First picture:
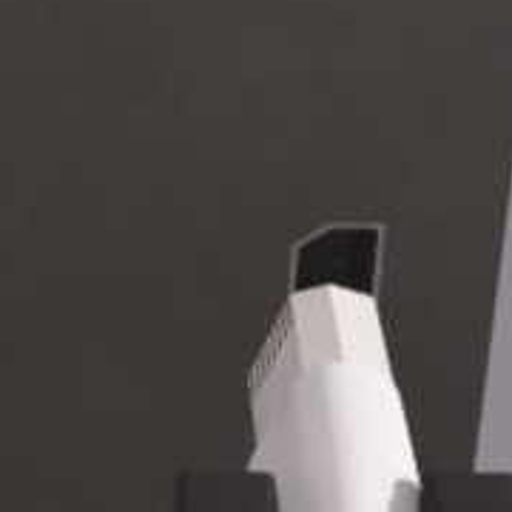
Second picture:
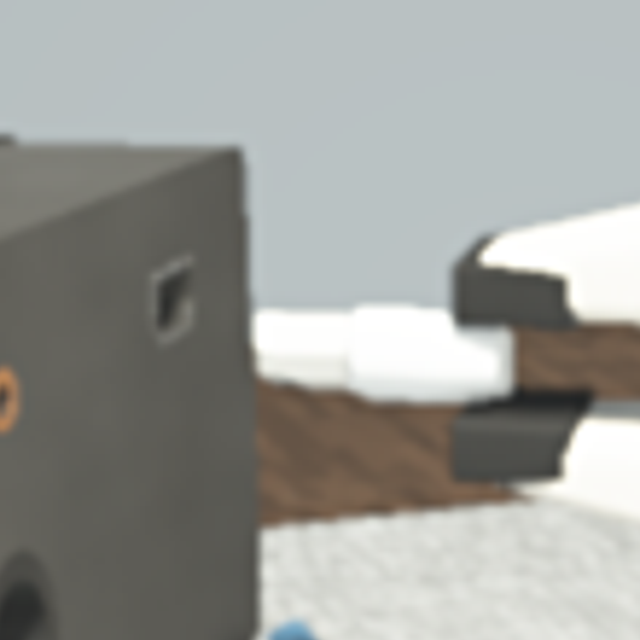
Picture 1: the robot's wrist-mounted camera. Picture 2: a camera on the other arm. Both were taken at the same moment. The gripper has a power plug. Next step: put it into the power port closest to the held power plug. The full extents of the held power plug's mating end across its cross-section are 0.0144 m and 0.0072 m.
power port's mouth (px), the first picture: (333, 290)
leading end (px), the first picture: (304, 344)
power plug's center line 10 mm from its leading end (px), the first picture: (318, 423)
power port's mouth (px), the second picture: (173, 301)
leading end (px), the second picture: (270, 351)
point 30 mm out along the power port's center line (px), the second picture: (403, 306)
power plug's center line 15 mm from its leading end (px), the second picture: (388, 356)
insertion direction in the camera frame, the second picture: [-0.99, -0.03, 0.16]
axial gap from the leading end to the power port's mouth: 14.0 mm
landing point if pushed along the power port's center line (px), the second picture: (162, 348)
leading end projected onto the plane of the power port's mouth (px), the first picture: (285, 250)
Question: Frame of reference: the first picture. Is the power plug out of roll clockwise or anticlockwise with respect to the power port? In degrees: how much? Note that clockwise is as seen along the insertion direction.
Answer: clockwise, 19 degrees
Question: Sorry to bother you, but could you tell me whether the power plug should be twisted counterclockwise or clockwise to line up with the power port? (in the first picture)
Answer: Counterclockwise
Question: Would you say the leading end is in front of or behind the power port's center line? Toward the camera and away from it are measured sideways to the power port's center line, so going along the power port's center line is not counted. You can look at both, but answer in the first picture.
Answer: in front
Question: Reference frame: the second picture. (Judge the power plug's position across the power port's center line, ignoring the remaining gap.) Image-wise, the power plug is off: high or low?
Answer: Low
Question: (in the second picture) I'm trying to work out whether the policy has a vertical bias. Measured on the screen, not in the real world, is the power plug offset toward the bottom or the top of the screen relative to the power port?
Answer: Bottom
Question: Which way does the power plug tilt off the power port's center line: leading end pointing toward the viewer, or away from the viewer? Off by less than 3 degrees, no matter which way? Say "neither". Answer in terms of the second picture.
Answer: neither
